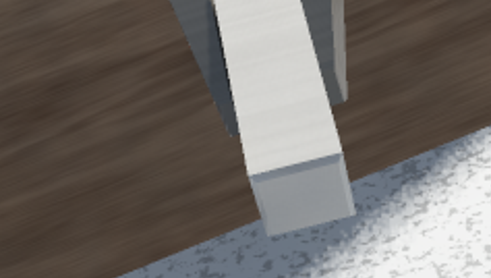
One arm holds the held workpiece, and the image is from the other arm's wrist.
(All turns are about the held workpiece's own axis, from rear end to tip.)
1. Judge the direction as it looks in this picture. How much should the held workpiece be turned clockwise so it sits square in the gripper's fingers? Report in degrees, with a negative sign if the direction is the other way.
-4
